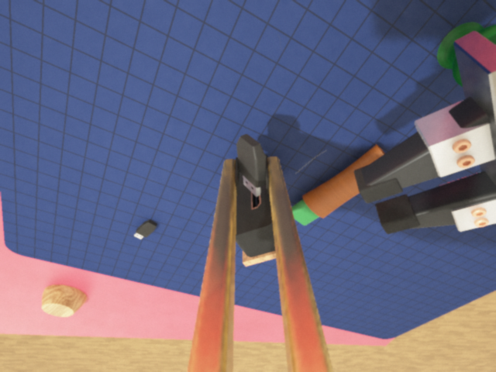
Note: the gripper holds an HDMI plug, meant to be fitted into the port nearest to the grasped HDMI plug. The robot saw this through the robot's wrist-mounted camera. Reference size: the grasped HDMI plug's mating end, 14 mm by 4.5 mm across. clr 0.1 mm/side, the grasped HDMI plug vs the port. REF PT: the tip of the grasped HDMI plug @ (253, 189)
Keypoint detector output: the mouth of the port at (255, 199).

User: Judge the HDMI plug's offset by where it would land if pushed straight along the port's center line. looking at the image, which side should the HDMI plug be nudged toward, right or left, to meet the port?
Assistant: left
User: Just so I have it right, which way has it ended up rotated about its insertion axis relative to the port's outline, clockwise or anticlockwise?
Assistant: Anticlockwise
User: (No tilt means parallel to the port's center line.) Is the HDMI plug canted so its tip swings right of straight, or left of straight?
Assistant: Left
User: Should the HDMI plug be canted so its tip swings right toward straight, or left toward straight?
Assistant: Right
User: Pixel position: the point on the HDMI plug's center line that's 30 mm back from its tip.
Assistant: (250, 147)
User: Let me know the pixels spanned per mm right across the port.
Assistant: 1.6
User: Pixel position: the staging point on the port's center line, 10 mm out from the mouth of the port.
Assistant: (249, 188)
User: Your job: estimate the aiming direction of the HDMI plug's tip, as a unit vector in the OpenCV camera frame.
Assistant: [0.06, 0.76, 0.65]
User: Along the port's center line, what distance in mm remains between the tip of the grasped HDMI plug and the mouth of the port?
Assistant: 9.5 mm
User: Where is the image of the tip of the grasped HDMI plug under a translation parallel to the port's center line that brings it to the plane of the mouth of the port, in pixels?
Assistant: (259, 199)
